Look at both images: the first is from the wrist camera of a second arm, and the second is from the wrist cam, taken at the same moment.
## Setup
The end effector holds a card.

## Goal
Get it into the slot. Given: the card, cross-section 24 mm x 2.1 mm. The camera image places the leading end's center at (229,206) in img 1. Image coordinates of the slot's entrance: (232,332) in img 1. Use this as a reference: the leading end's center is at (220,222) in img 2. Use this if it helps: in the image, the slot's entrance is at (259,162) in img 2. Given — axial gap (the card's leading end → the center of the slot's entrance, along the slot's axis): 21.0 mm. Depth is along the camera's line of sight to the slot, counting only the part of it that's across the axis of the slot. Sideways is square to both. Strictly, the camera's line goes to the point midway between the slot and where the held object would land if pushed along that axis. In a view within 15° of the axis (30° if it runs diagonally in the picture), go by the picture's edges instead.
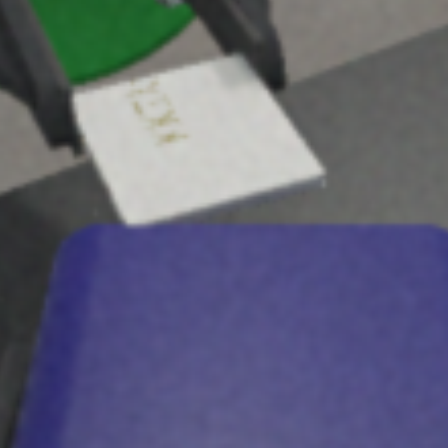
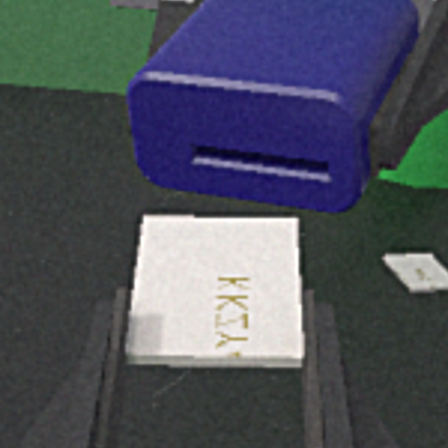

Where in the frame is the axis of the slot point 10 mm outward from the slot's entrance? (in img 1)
(235,275)
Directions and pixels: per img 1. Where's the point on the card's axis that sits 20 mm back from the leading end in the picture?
(180,124)
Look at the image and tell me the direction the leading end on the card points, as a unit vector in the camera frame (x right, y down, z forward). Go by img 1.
[0.34, 0.52, -0.78]
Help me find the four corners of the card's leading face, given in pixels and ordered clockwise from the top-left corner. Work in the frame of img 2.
(143,215), (296,217), (295,228), (144,226)
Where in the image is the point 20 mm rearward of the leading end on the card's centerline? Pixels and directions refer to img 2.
(216,303)
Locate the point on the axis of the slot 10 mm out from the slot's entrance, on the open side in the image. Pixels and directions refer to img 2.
(238,192)
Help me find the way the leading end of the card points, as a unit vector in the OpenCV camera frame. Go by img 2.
[0.02, -0.57, 0.82]
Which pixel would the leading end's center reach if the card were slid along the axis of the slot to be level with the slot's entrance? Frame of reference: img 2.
(264,154)
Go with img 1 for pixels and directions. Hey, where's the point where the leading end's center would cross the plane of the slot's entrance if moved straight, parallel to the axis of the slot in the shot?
(221,320)
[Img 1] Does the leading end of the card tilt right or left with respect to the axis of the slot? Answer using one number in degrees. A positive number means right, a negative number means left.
20
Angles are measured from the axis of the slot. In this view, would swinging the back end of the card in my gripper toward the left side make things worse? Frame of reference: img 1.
Yes
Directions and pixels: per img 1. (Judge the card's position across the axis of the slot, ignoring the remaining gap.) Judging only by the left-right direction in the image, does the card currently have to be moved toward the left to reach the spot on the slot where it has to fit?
No
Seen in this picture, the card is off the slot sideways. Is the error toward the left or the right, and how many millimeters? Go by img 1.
Toward the left, 1.2 mm
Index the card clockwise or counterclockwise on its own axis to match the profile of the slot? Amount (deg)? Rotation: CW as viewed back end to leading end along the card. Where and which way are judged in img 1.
5° counterclockwise
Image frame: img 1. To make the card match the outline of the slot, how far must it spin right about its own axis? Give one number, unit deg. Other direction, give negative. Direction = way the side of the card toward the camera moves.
5
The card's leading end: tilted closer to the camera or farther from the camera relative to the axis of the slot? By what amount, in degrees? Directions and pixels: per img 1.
3° closer
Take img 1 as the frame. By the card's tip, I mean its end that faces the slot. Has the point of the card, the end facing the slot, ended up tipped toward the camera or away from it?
Toward the camera
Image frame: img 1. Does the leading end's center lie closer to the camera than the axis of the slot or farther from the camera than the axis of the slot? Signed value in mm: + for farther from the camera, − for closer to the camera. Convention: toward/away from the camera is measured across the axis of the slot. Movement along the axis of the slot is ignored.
-1.6
